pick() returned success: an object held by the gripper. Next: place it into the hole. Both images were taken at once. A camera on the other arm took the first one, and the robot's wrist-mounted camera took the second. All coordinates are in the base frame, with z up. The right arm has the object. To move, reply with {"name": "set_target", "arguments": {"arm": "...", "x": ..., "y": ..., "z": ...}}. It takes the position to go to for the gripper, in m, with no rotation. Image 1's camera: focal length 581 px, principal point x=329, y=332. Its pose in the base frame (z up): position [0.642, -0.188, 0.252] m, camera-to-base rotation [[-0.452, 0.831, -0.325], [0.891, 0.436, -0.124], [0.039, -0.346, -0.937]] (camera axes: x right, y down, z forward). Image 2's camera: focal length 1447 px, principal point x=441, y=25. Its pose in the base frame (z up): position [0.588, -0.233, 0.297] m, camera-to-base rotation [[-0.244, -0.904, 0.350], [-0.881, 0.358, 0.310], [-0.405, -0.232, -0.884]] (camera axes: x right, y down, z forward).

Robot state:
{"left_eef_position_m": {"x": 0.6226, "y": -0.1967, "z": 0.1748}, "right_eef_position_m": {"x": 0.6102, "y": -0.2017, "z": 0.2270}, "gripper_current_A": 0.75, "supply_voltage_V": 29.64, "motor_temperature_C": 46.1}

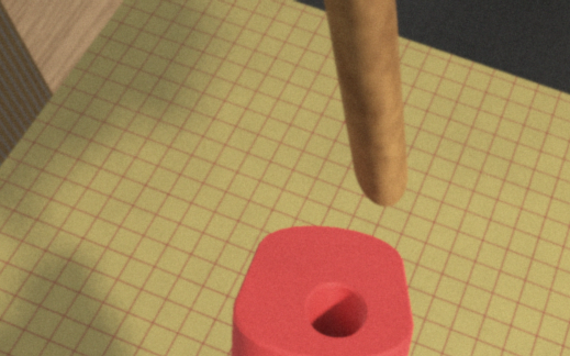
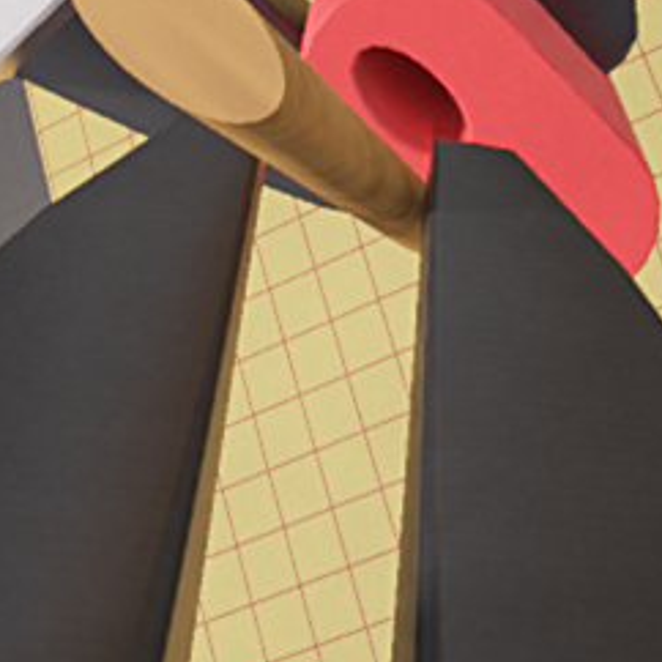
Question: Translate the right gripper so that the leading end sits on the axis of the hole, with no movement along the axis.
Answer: {"name": "set_target", "arguments": {"arm": "right", "x": 0.6115, "y": -0.2035, "z": 0.2275}}
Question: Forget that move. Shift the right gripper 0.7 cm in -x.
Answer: {"name": "set_target", "arguments": {"arm": "right", "x": 0.6032, "y": -0.2017, "z": 0.2270}}
